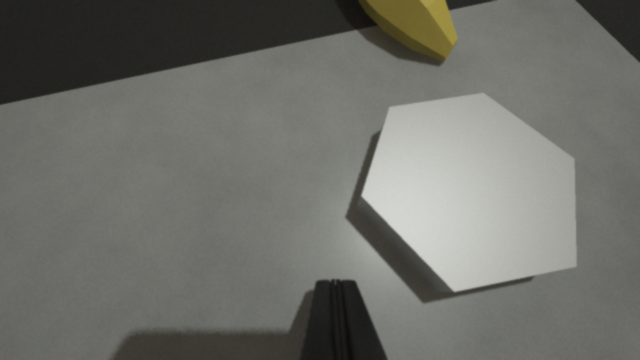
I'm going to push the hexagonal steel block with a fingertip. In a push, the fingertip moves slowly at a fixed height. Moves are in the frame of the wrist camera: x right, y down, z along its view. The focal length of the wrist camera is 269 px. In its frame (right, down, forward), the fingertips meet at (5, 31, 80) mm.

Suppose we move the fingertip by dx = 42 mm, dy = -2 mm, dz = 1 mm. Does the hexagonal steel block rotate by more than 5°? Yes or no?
Yes

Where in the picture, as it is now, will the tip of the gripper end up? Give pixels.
(475, 277)

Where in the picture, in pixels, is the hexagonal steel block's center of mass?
(460, 185)
